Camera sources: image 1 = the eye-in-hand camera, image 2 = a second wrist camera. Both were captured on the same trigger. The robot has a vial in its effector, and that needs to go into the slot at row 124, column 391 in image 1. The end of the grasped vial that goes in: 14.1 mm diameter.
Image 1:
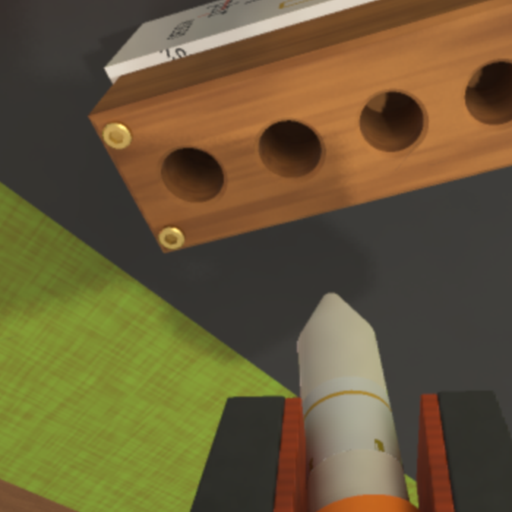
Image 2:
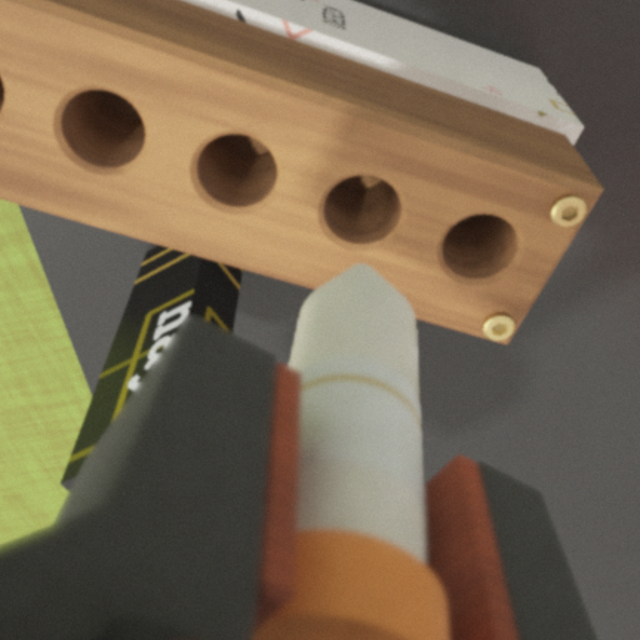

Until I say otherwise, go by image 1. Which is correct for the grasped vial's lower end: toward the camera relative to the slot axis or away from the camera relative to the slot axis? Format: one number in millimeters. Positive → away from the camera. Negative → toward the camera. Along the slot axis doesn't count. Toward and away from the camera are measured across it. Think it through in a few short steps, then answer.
Image 1: tip at (330, 300), slot at (391, 124)
Image 2: tip at (361, 274), slot at (236, 174)
Let g be the gap along the axis, d the offset away from image 1's camera, and s the offset to the right in image 1
s ≈ -14.6 mm
In image 1 it looks 31.7 mm out along the axis: 0.4 g + 0.91 d + 0.1 s = 31.7
In image 2 it looks 9.4 mm out along the axis: 0.44 g - 0.85 d - 0.28 s = 9.4
Solving: g = 44.6 mm, d = 16.8 mm
So: 16.8

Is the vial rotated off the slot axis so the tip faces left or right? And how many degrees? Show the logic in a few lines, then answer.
Tip at (330, 300)
30 mm back along its center line: (346, 415)
If it were straight, that would be at (327, 417)
The difference has a component of 19.7 px right
At about 6.27 px/mm, that's 19.7 / 6.27 = 3.1 mm
Its rear end leans asin(3.1 / 30) = 6° that way, so its tip points left
So: 6 deg left
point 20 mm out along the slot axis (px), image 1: (396, 163)
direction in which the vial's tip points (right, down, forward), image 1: [-0.13, -0.57, 0.81]
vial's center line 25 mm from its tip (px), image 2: (351, 392)
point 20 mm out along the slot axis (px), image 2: (225, 226)
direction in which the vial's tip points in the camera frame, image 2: [0.09, -0.50, 0.86]
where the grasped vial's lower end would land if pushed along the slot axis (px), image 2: (350, 143)
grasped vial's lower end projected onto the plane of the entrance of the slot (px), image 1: (334, 189)
